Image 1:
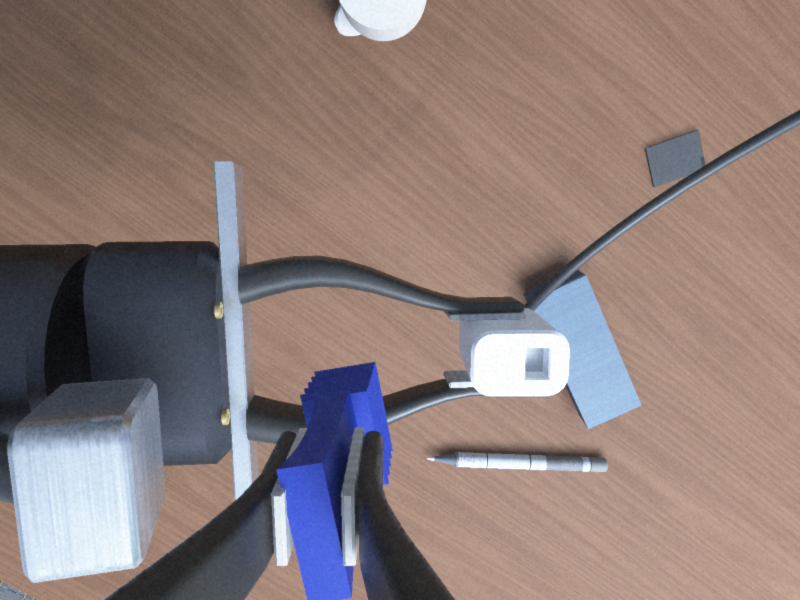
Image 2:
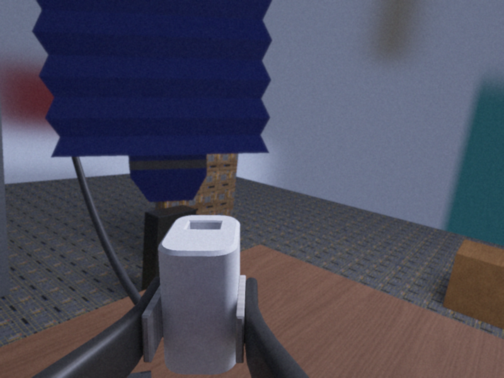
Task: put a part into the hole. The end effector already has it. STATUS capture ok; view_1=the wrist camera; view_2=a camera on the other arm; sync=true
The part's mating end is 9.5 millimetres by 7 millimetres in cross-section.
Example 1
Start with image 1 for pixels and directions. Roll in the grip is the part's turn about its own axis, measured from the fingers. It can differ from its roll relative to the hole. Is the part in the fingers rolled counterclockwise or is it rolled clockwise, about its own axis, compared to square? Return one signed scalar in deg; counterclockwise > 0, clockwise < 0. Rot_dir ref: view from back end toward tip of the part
10
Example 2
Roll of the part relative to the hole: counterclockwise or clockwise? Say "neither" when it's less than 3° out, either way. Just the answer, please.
counterclockwise
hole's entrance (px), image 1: (537, 363)
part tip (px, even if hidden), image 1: (357, 401)
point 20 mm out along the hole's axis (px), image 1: (555, 384)
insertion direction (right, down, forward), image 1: [0.00, -0.18, 0.98]
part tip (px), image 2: (172, 196)
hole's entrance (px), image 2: (203, 224)
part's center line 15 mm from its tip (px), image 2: (165, 84)
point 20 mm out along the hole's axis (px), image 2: (202, 159)
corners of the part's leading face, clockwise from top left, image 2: (152, 193), (192, 191), (193, 200), (149, 202)
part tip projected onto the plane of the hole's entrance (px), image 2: (178, 341)
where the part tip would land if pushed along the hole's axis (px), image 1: (363, 374)
